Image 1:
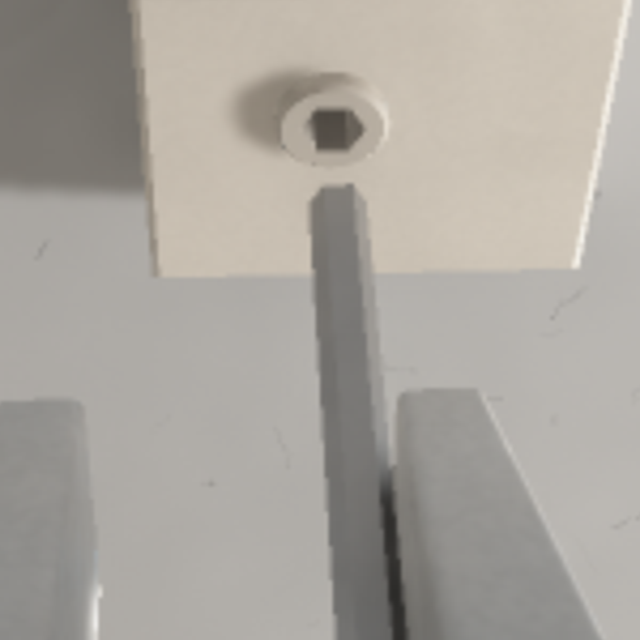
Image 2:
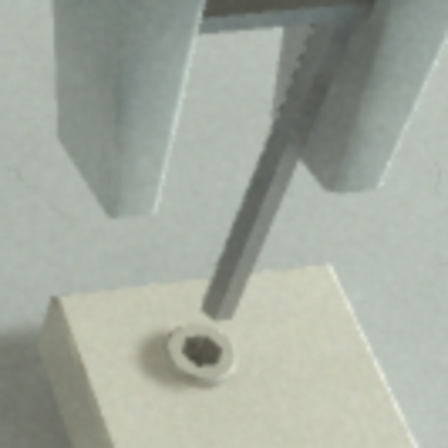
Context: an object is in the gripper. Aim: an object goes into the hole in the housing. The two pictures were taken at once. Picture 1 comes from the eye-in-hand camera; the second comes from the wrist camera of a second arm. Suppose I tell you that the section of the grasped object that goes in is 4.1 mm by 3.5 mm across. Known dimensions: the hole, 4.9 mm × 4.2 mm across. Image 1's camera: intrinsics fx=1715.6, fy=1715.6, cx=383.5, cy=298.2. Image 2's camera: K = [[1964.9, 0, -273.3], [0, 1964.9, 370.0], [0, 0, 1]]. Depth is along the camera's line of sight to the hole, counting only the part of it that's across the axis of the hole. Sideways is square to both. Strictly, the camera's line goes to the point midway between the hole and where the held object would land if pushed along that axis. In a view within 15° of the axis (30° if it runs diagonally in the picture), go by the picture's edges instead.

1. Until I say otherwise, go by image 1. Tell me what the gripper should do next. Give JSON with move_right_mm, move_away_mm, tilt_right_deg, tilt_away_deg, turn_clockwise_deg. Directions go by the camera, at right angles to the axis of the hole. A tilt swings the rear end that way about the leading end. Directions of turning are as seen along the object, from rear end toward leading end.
{"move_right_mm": 0.1, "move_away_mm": 0.2, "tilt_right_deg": 0, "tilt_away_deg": 0, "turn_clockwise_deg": 0}
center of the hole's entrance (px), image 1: (332, 130)
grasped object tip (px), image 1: (337, 200)
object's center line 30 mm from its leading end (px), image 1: (365, 565)
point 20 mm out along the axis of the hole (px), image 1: (349, 342)
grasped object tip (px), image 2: (217, 309)
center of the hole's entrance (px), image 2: (201, 350)
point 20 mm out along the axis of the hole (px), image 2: (249, 236)
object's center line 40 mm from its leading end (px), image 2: (325, 43)
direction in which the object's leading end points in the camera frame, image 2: [-0.06, 0.60, 0.80]
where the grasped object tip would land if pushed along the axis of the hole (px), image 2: (200, 349)
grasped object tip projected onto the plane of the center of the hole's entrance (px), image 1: (331, 128)

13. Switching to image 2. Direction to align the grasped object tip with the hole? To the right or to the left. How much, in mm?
right, 0.2 mm
